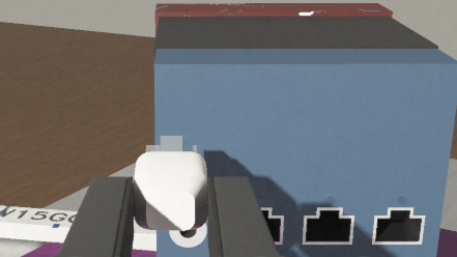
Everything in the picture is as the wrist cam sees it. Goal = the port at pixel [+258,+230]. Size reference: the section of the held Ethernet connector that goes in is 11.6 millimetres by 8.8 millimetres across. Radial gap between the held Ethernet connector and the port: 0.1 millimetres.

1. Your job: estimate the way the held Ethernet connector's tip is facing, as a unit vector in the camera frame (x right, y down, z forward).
[0.00, -0.39, 0.92]

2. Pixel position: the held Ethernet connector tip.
[171, 158]

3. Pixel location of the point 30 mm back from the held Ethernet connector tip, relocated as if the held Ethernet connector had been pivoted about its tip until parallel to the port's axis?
[170, 205]

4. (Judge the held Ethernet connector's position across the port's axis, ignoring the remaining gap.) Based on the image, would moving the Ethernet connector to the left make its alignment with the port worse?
Yes

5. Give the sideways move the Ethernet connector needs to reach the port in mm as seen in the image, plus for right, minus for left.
+19.1 mm

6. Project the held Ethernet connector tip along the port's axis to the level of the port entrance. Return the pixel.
[172, 135]

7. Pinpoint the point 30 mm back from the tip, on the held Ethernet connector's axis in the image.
[170, 205]

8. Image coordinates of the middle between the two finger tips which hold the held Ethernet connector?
[170, 206]

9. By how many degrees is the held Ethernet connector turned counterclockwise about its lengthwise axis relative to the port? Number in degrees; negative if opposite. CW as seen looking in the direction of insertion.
0

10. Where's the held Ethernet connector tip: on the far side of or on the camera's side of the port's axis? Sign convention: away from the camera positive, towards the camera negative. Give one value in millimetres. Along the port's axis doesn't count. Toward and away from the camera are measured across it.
-29.1
